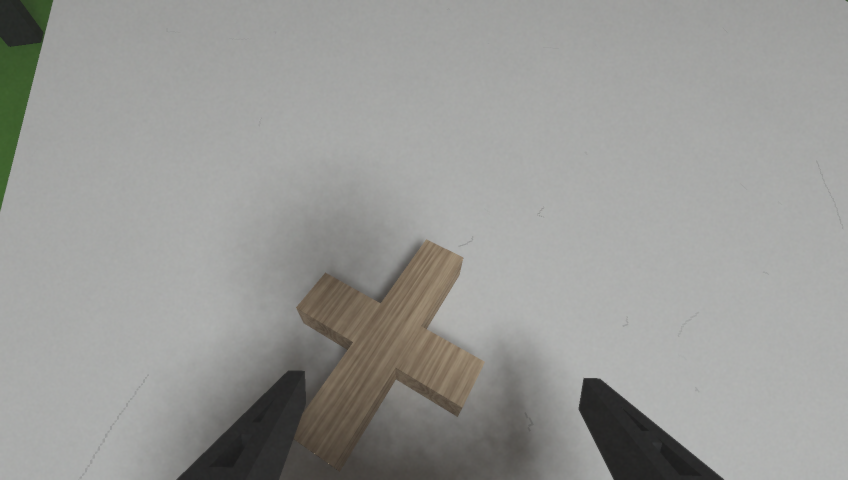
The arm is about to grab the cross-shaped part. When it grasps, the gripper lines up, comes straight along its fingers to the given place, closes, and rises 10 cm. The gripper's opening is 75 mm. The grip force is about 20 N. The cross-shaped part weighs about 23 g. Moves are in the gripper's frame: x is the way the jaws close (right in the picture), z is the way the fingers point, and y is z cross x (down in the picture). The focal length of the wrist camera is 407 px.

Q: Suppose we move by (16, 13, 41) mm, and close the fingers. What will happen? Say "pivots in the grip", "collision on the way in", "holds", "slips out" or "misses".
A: collision on the way in

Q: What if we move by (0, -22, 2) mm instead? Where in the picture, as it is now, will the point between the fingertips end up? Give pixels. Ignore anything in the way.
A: (448, 313)

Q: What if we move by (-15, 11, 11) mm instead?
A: (392, 396)

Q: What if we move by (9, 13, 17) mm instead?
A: (465, 393)

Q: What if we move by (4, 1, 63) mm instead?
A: (443, 300)

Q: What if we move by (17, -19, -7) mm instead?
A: (522, 343)

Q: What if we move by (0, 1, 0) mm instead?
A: (444, 395)

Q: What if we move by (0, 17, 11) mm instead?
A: (439, 417)

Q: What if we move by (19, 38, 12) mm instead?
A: (494, 471)
